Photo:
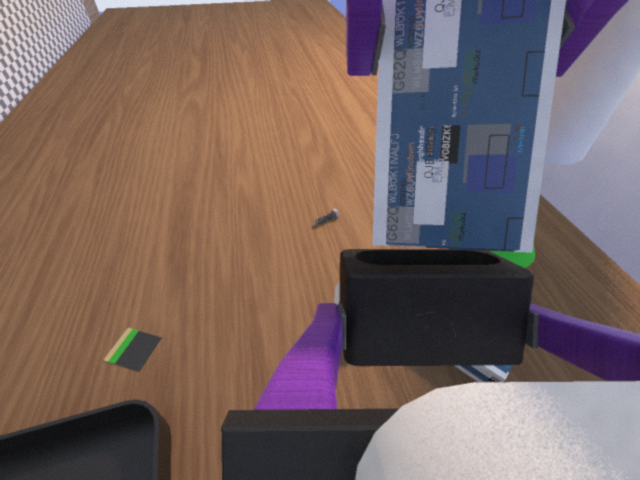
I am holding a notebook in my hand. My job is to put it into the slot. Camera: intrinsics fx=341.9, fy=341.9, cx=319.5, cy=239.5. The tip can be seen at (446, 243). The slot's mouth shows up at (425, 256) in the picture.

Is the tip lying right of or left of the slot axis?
right

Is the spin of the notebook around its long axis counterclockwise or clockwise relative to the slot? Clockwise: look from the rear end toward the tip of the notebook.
clockwise

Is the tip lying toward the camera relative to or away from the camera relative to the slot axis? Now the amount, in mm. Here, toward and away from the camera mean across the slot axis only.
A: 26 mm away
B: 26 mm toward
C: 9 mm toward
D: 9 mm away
C

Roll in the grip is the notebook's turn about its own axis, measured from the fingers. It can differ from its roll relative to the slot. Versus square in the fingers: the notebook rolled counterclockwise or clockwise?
clockwise
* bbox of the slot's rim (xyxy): [355, 249, 500, 265]
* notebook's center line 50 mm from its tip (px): (455, 122)
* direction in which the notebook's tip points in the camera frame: [0.00, 0.98, 0.21]
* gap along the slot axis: 9 mm
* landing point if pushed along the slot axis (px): (444, 263)
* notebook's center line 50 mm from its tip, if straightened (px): (455, 122)
